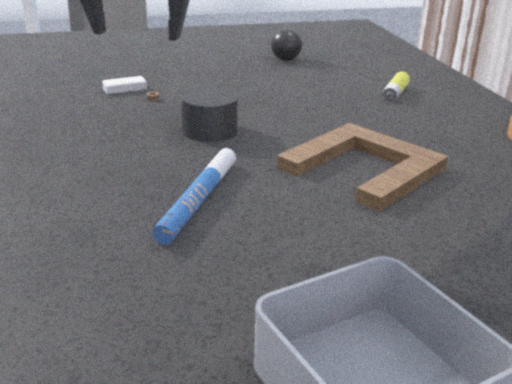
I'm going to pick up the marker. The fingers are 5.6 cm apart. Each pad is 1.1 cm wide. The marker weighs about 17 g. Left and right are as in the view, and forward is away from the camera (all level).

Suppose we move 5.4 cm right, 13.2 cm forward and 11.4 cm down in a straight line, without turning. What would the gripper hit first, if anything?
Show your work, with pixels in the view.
Path of the gripper's tip: [136, 36] to [216, 112]
Height above the table: 12.4 cm to 1.0 cm
After 13.9 cm, a finger hits the plastic cylinder at [230, 99].
Answer: The plastic cylinder
